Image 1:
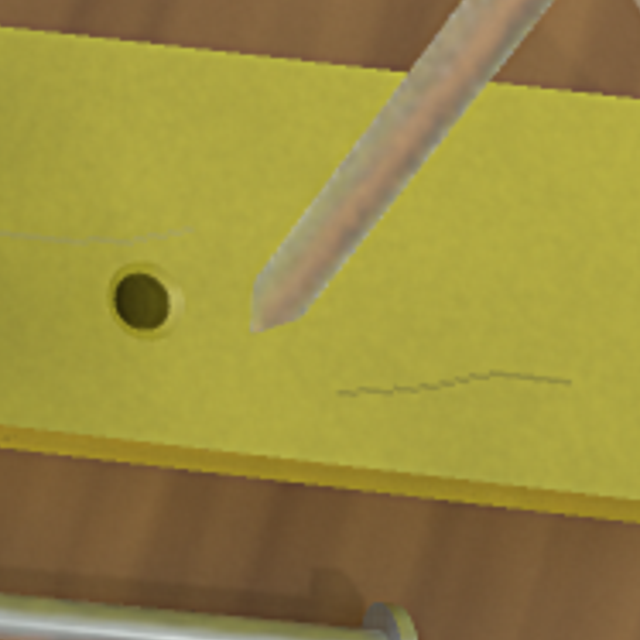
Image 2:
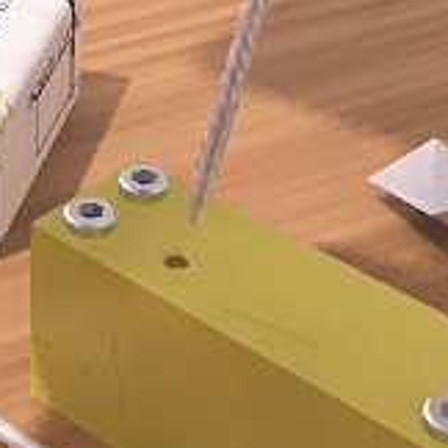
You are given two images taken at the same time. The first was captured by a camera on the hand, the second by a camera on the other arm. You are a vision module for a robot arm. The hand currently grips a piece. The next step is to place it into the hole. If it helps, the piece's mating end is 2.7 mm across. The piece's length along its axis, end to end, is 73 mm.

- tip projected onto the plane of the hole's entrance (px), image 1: (200, 336)
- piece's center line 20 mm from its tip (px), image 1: (397, 143)
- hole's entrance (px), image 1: (145, 301)

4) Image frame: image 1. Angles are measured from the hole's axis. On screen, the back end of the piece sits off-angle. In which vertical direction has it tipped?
Up

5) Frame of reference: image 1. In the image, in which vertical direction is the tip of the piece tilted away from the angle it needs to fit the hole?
Down

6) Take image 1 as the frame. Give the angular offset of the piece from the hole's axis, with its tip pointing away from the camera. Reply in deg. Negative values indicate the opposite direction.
-3

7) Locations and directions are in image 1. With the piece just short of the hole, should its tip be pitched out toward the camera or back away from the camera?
Back away from the camera
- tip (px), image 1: (254, 330)
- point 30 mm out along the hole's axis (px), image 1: (392, 263)
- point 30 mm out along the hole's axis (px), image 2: (192, 46)
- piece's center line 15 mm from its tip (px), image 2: (225, 107)
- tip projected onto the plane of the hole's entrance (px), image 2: (186, 274)
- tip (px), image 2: (190, 226)
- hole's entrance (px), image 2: (176, 258)

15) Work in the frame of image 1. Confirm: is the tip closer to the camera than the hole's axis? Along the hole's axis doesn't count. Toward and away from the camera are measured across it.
no

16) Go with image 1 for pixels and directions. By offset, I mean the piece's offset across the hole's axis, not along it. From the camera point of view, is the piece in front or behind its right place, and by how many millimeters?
Behind, 2 mm
